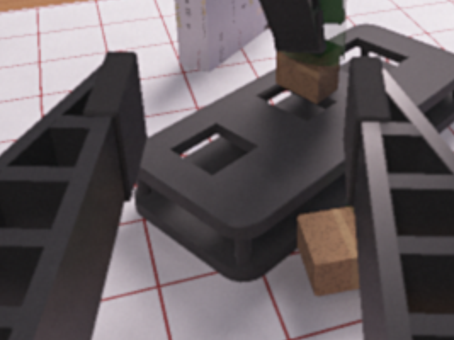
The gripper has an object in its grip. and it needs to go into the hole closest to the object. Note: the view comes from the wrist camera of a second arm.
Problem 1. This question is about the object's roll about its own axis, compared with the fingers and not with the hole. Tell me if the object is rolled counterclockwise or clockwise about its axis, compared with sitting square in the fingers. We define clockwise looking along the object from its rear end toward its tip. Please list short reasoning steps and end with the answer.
Across its tip, its midline runs from [286, 77] to [326, 97]
Square in the fingers, that would run from [281, 81] to [331, 92]
So it's rolled about 23° clockwise
Answer: clockwise
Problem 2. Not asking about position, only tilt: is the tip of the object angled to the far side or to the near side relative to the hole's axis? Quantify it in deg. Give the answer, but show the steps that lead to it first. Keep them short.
If it were straight, the object would be seen about 59° from end-on
It's seen about 57° from end-on
Its rear end leans 59 - 57 = 2° to the near side, so its tip points to the far side
Answer: far side, 2 degrees
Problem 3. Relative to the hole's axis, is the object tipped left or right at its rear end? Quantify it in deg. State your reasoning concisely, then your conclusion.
Tip at [306, 87]
10 mm back along its center line: [307, 65]
If it were straight, that would be at [306, 65]
The difference has a component of 0.8 px right
At about 2.51 px/mm, that's 0.8 / 2.51 = 0.3 mm
Its rear end leans asin(0.3 / 10) = 2° that way, so its tip points left
Answer: right, 2 degrees
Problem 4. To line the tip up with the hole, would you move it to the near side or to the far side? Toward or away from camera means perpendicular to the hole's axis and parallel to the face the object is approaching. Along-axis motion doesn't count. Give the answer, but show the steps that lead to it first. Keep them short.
Tip at [306, 87], hole at [296, 98]
Gap along the axis ≈ 1.3 mm
Pushed straight in, it lands at [306, 89]
Its miss has a component of 8.9 px to the far side
Scale that way ≈ 1.32 px/mm
Offset = 8.9 / 1.32 = 6.7 mm
Answer: near side
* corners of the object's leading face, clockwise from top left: [276, 83], [297, 71], [336, 90], [316, 103]
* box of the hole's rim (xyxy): [258, 79, 334, 119]
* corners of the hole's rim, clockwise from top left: [258, 95], [286, 79], [334, 101], [306, 119]
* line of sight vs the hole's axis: 58 degrees
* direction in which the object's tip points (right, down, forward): [-0.03, 0.88, 0.47]
